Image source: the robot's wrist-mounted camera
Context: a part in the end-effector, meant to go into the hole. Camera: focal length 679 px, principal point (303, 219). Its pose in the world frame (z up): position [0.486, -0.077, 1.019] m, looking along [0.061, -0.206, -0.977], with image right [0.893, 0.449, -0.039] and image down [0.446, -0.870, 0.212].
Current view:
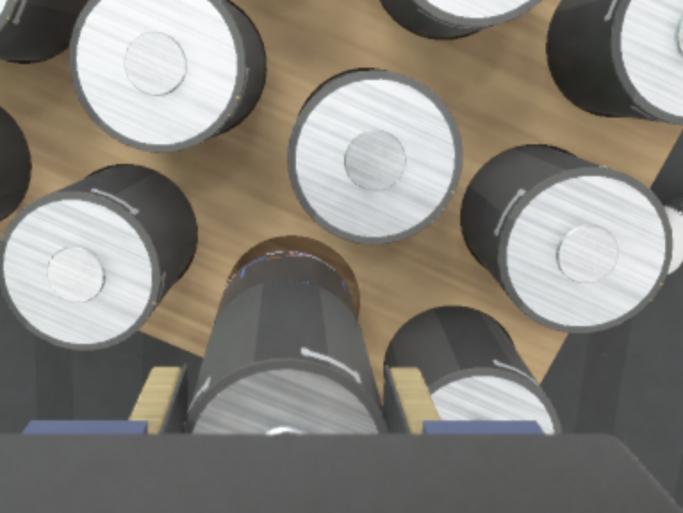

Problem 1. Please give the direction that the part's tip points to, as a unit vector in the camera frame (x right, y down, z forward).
[-0.02, -0.22, 0.98]
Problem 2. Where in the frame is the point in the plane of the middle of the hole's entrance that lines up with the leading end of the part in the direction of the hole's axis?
(288, 305)
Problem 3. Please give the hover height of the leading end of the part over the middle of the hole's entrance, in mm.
8 mm
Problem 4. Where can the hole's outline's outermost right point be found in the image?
(359, 312)
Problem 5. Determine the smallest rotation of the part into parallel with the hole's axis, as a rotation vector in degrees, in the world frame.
[1, -3, 0]
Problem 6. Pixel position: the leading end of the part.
(286, 316)
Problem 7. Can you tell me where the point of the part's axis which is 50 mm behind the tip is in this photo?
(285, 422)
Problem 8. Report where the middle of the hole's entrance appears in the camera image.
(292, 301)
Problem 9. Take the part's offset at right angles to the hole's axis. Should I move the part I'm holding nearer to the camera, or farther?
I should move it nearer.
